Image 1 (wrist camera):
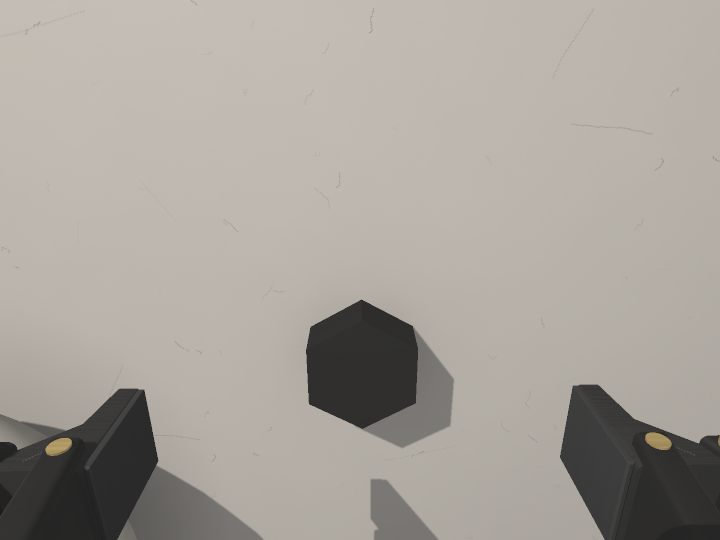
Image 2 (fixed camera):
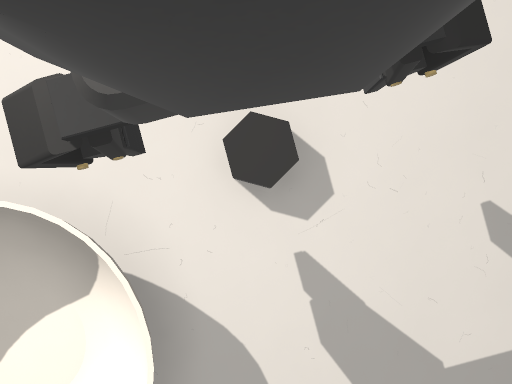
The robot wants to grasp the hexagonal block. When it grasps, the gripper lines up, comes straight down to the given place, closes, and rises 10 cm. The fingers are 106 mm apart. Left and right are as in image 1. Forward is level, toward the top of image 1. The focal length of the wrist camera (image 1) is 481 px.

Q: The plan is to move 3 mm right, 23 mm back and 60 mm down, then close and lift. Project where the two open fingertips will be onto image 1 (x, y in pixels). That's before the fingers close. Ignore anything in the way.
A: [230, 371] and [501, 369]

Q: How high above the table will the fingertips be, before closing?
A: 7 mm

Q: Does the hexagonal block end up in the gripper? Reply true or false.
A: true

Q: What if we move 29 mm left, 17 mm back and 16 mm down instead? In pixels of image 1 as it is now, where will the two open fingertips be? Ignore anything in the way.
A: [84, 437] and [437, 434]

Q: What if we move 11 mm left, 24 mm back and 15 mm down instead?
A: [147, 459] and [497, 455]

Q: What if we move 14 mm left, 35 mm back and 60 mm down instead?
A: [191, 396] and [457, 394]

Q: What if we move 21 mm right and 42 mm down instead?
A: [262, 342] and [575, 339]

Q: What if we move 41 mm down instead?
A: [200, 344] and [516, 342]

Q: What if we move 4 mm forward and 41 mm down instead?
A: [199, 334] and [517, 331]

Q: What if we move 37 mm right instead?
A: [295, 425] and [707, 421]
